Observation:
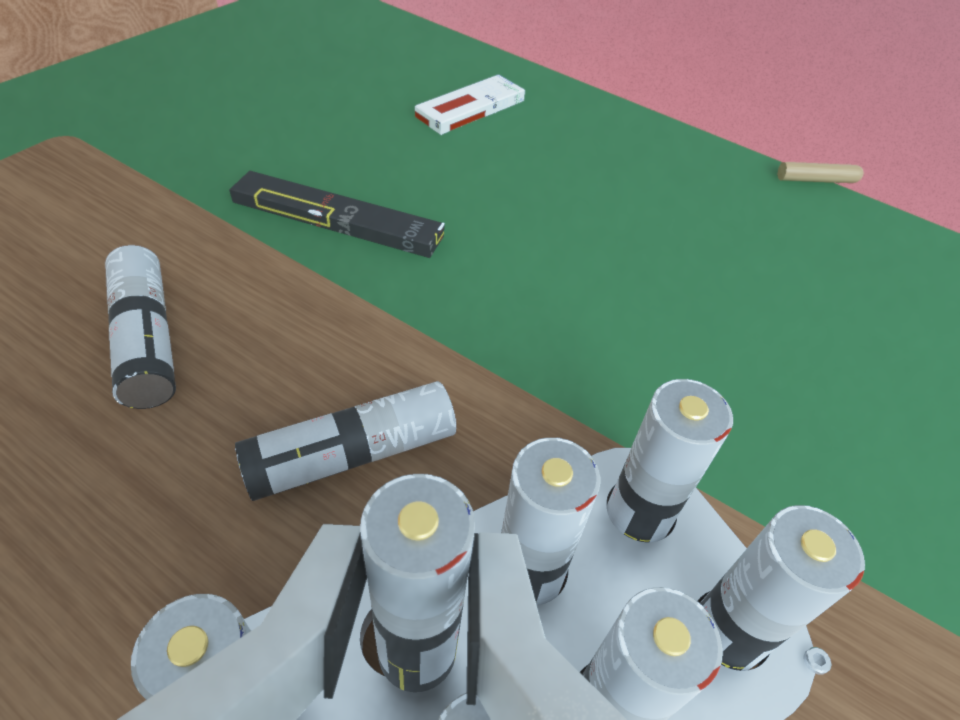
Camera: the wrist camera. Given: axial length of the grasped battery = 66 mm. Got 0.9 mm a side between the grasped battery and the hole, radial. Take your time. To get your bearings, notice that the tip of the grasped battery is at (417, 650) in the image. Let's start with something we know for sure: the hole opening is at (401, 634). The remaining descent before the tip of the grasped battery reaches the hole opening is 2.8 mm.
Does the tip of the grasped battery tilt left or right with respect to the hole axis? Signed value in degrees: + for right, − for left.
-1
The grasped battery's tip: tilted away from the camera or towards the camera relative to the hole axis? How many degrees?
0°
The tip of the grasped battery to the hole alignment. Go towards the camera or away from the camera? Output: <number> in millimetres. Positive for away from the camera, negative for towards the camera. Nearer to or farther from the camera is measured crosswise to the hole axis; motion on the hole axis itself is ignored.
5.0
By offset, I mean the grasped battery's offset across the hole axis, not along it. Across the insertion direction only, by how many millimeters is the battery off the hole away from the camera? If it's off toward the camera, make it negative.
-5.0 mm
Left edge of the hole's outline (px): (359, 640)
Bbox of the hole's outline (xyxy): [359, 593, 442, 678]
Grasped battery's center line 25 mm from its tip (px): (417, 612)
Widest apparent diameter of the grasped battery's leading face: 82 px
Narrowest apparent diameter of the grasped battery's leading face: 77 px
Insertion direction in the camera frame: [-0.06, 0.65, 0.76]
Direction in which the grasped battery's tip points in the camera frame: [-0.07, 0.65, 0.75]
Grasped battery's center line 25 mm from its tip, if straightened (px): (415, 613)
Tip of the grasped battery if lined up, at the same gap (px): (400, 630)
